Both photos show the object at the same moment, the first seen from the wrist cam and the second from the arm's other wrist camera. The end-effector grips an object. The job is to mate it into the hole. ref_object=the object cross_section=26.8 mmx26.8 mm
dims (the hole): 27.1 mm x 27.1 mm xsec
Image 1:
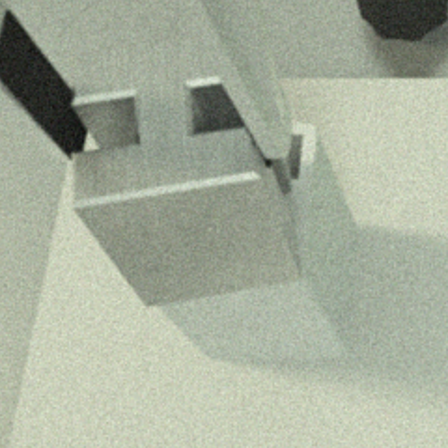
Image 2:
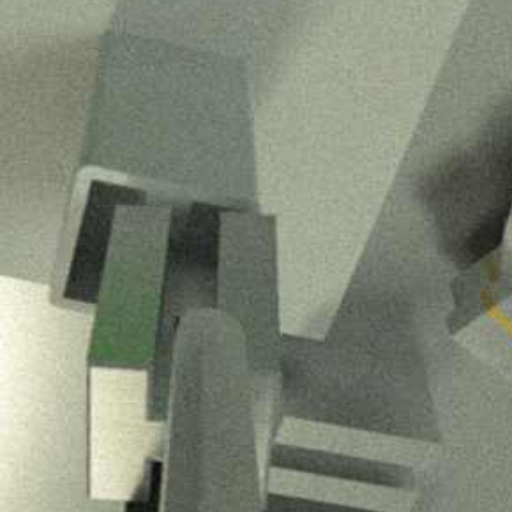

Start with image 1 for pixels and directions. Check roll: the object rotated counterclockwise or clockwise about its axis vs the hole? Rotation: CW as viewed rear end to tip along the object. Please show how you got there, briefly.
Across its tip, its midline runs from [149, 238] to [291, 215]
Matched to the hole, that would run from [150, 225] to [291, 228]
So it's rolled about 12° counterclockwise
Answer: counterclockwise
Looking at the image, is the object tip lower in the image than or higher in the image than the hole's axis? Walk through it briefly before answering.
Tip at [220, 227], hole at [223, 199]
Gap along the axis ≈ 4.0 mm
Pushed straight in, it lands at [226, 235]
Its miss has a component of 36.1 px toward the bottom of the picture
Scale that way ≈ 5.04 px/mm
Offset = 36.1 / 5.04 = 7.2 mm
Answer: lower
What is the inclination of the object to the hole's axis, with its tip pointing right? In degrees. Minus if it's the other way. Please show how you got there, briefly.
Tip at [220, 227]
30 mm back along its center line: [180, 147]
If it were straight, that would be at [171, 155]
The difference has a component of 7.7 px right
At about 6.3 px/mm, that's 7.7 / 6.3 = 1.2 mm
Its rear end leans asin(1.2 / 30) = 2° that way, so its tip points left
Answer: -2
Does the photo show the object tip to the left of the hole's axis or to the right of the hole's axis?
right
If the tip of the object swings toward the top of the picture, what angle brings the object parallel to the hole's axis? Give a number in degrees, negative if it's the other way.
+3
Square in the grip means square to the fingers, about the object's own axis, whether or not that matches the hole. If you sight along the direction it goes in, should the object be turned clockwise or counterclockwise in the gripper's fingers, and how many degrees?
Clockwise, 12 degrees
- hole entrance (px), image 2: [151, 256]
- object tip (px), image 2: [192, 272]
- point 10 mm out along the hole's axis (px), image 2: [149, 292]
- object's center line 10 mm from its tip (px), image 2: [189, 307]
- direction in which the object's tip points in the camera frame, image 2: [0.05, -0.51, 0.86]
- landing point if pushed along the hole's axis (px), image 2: [192, 257]
